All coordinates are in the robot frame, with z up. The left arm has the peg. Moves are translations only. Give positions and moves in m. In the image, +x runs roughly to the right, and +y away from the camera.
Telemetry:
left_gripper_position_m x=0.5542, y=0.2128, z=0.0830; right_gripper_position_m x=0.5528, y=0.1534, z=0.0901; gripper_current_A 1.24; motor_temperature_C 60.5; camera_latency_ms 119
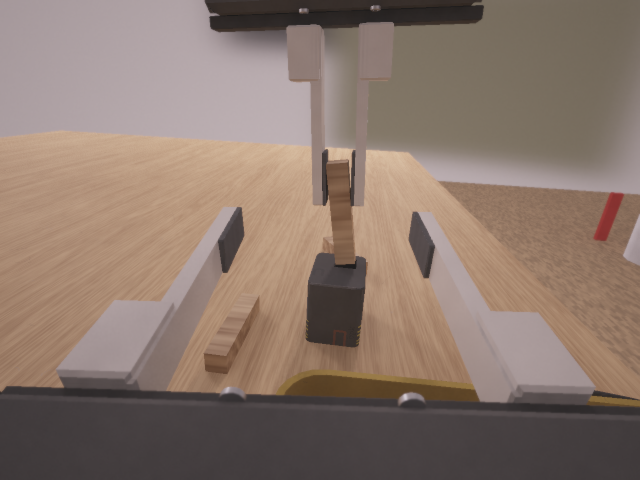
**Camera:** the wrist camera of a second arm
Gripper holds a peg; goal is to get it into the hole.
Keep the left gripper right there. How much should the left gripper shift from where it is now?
x=0.0000, y=0.0000, z=0.0000
